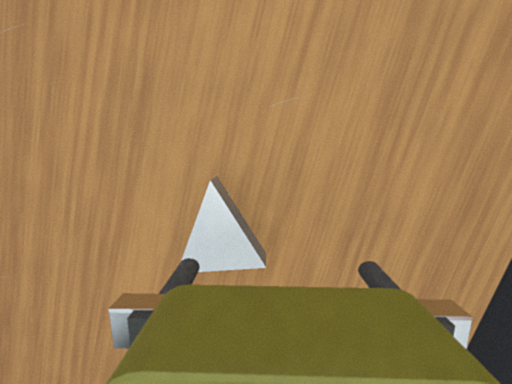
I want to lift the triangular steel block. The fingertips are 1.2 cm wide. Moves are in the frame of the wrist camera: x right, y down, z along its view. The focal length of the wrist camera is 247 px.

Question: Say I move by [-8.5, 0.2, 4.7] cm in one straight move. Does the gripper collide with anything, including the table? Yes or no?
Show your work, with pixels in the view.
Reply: Path of the gripper's tip: [278, 267] to [170, 252]
Height above the table: 5.8 cm to 1.5 cm
After 7.2 cm, a finger hits the triangular steel block at [259, 256].
Answer: Yes
